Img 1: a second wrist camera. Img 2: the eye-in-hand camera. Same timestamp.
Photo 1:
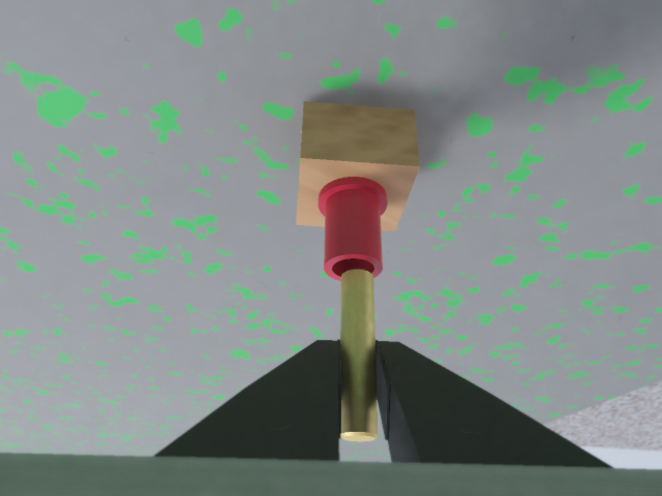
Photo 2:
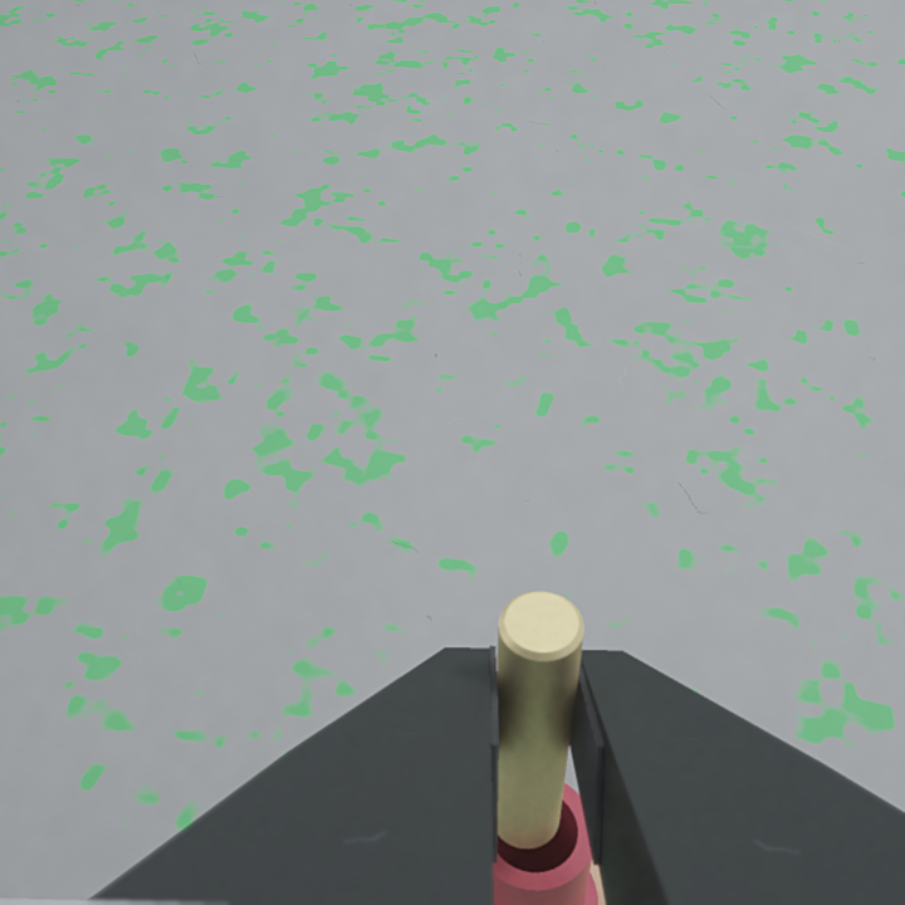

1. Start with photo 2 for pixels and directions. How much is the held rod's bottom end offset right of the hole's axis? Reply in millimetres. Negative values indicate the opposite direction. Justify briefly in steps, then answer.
Leading end at (525,818), hole at (533,829)
Gap along the axis ≈ 1.4 mm
Pushed straight in, it lands at (524,823)
Its miss has a component of 9.3 px left
Scale that way ≈ 8.28 px/mm
Offset = 9.3 / 8.28 = 1.1 mm
Final answer: -1.1
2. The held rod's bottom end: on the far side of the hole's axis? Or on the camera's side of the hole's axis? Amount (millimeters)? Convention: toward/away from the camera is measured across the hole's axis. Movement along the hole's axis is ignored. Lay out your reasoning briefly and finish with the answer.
Photo 2: leading end at (525,818), hole at (533,829)
Photo 1: leading end at (357,275), hole at (353,268)
Let g be the gap along the axis, d the offset away from photo 2's camera, and s the offset to the right in photo 2
s ≈ -1.1 mm
In photo 2 it looks 1.1 mm out along the axis: 0.45 g + 0.89 d + 0.01 s = 1.1
In photo 1 it looks 1.6 mm out along the axis: 0.88 g + 0.47 d - 0.07 s = 1.6
Solving: g = 1.5 mm, d = 0.5 mm
Final answer: far side, 0.5 mm
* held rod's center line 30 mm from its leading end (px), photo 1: (358,394)
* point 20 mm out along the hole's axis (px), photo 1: (353,344)
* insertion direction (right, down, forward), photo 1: [0.03, -0.86, 0.51]
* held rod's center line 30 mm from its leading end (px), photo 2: (537,677)
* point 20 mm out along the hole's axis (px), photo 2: (541,742)
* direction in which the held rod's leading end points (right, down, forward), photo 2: [0.01, 0.71, 0.70]
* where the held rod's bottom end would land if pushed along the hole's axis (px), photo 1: (357,270)
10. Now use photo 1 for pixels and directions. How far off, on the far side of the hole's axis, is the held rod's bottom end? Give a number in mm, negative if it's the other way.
0.7
